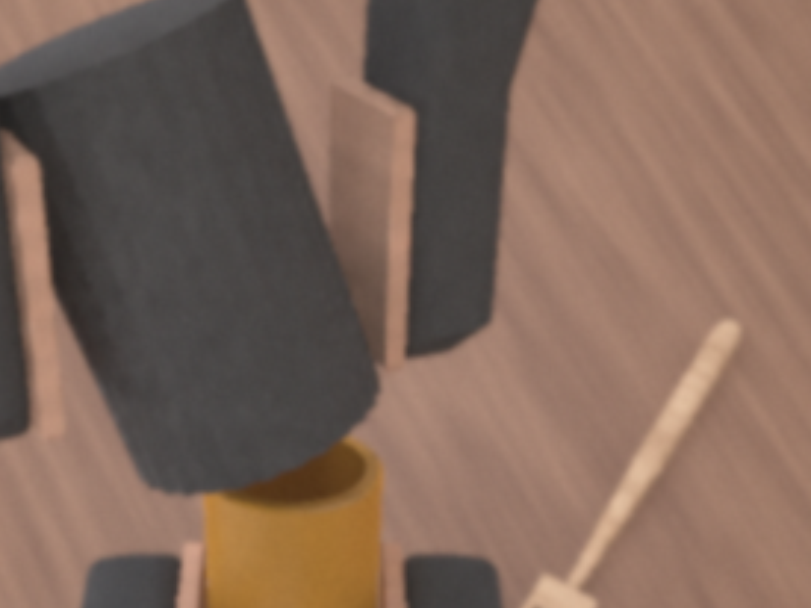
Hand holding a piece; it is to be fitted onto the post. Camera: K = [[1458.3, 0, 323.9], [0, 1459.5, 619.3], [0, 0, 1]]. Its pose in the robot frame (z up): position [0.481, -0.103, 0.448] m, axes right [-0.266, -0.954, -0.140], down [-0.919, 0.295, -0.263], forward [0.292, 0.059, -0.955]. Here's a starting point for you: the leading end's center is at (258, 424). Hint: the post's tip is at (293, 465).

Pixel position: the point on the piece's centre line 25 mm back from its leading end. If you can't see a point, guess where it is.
(118, 80)

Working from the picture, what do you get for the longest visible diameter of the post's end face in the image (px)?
180 px

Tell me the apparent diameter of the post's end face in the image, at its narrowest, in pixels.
87 px

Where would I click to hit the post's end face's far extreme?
(291, 424)

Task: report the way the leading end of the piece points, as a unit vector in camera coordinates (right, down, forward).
[0.33, 0.80, 0.51]

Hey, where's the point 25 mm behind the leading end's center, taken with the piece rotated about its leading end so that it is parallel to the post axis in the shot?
(252, 60)

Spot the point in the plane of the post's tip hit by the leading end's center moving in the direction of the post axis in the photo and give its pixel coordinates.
(259, 488)

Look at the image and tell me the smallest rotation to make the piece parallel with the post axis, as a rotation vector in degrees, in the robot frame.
[15, -4, -13]

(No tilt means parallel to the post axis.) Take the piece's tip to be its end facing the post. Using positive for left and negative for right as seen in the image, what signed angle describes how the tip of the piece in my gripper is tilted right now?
-20°

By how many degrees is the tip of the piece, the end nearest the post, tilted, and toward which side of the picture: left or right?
20° to the right

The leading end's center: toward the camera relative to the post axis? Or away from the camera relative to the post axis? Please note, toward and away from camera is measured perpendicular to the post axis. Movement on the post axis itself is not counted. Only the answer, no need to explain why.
toward

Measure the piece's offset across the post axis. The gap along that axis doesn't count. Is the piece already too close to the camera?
Yes

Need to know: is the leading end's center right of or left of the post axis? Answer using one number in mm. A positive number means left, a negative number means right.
2.5

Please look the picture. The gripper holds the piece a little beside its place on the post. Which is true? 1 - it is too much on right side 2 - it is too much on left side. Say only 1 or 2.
2

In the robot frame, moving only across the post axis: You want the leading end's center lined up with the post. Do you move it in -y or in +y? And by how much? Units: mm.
-y, 2.7 mm

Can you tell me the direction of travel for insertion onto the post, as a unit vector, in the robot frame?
[-0.59, 0.29, -0.76]

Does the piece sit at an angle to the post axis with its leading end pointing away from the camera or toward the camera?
toward

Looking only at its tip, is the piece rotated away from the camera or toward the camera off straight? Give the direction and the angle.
Toward the camera, 3°
